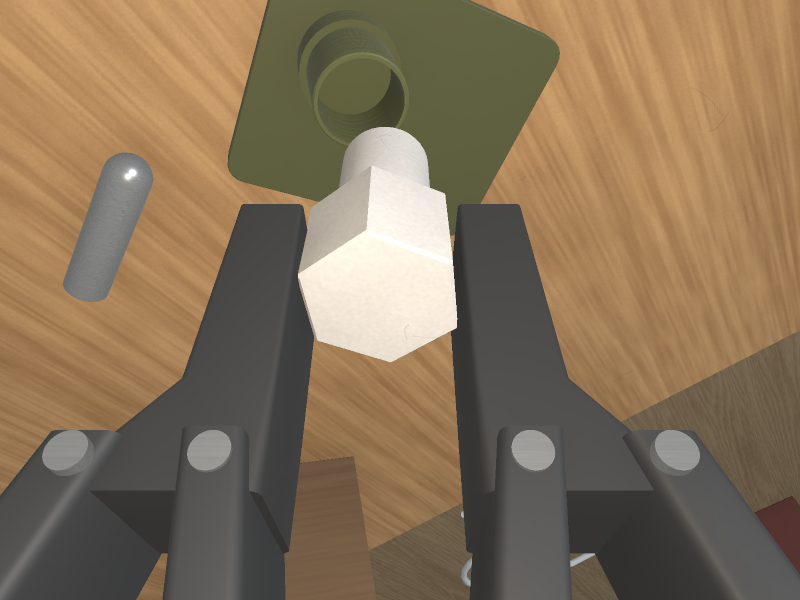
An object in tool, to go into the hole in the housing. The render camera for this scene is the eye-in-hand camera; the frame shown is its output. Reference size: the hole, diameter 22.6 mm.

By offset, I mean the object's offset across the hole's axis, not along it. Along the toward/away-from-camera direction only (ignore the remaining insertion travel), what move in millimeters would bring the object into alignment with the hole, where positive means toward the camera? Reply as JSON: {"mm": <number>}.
{"mm": -1.1}
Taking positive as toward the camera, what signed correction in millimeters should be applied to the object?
-1.1 mm
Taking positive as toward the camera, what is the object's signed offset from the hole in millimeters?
+1.1 mm
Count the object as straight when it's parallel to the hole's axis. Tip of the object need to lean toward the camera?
Yes
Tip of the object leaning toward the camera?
No
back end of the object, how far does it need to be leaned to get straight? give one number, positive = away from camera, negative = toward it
+4°
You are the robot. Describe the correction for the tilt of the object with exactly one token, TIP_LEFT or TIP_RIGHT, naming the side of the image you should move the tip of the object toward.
TIP_LEFT
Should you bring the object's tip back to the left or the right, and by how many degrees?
The left, 10°
